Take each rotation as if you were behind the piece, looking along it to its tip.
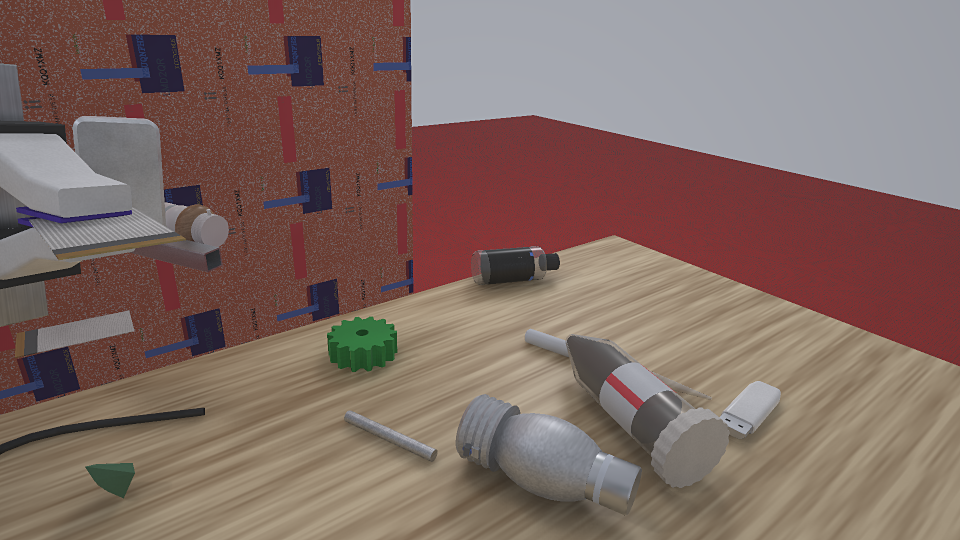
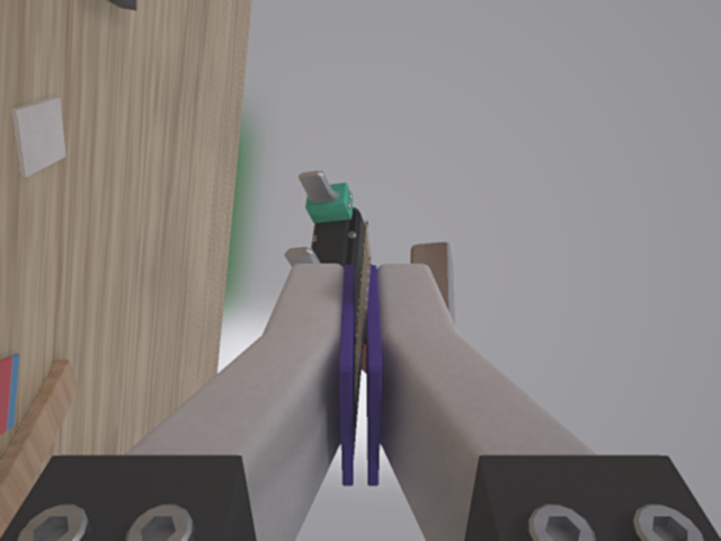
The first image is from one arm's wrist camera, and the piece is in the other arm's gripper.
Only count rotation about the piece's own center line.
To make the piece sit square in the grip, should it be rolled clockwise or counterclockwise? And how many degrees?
5° counterclockwise
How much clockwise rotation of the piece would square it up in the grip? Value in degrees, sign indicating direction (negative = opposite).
-5
